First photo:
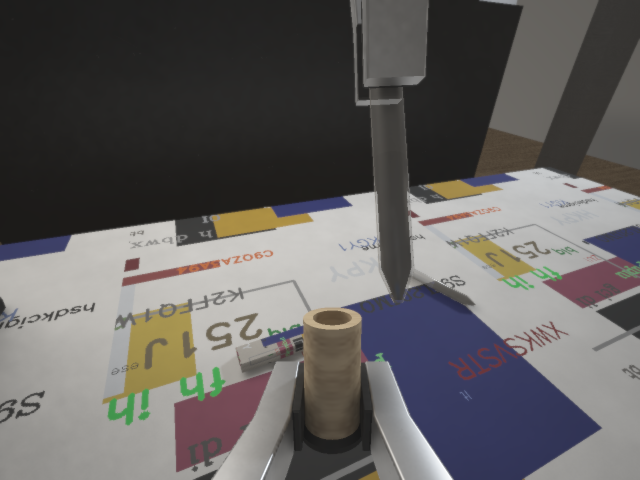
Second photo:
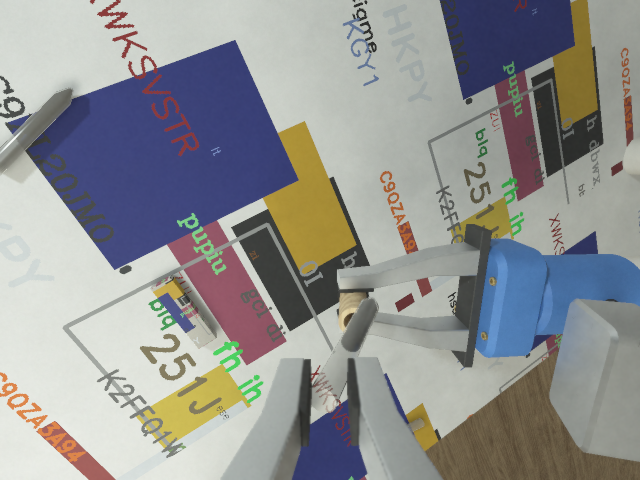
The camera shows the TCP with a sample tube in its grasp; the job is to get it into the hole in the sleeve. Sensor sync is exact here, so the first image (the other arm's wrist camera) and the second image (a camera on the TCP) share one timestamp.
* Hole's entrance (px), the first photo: [332, 317]
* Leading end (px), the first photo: [398, 302]
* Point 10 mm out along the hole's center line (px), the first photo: [332, 282]
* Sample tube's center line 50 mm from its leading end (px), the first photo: [387, 115]
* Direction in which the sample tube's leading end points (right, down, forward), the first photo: [0.03, 0.99, -0.13]
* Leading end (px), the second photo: [373, 299]
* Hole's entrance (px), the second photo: [354, 322]
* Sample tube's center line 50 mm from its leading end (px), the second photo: [340, 362]
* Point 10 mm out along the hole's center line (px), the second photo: [354, 332]
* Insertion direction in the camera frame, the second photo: [0.05, -0.27, 0.96]
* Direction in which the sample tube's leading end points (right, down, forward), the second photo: [0.33, -0.28, 0.90]
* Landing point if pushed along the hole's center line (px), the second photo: [372, 293]
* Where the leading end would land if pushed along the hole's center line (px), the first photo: [397, 330]

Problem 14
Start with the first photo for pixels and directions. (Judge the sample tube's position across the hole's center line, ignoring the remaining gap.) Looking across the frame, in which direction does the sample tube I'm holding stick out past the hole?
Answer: To the right.

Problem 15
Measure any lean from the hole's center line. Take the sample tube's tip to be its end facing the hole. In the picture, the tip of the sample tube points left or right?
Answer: right

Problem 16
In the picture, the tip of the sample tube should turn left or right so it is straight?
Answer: left

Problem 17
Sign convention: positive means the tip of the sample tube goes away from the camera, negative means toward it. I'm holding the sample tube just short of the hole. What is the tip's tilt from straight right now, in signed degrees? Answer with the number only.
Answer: -16.6

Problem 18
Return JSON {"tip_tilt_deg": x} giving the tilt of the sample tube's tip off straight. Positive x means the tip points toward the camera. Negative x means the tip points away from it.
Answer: {"tip_tilt_deg": 16.6}

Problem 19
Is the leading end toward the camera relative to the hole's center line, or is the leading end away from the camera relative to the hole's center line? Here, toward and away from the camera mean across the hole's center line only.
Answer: Toward

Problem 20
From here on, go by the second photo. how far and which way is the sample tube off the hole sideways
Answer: 10.5 mm right

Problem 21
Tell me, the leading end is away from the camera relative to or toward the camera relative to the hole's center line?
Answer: Toward

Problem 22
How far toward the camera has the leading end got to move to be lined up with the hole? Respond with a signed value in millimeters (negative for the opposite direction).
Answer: -15.3
